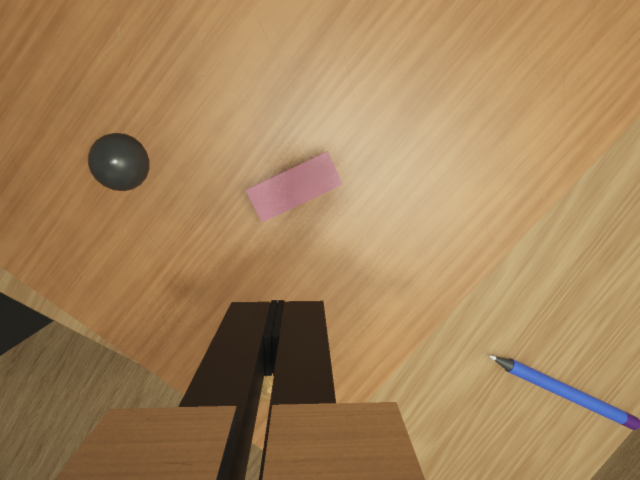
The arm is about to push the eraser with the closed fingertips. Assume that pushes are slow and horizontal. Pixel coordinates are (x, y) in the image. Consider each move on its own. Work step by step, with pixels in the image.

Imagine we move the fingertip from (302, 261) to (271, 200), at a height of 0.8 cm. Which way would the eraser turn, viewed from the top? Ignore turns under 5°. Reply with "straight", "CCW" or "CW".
Center of mass: (294, 186)
Looking along the push, its line passes 1.7 cm left of the center of mass.
Pushing on the left turns it clockwise.
Answer: CW

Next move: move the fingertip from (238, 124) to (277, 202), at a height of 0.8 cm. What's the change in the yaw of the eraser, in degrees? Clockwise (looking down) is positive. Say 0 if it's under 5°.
Center of mass: (294, 186)
Looking along the push, its line passes 1.4 cm right of the center of mass.
Pushing on the right turns it counterclockwise.
Answer: -39

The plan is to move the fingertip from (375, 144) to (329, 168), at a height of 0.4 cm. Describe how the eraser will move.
Center of mass: (294, 186)
The line of the push goes through the center of mass.
That leaves almost no lever to turn it.
Answer: It slides along with almost no turn.
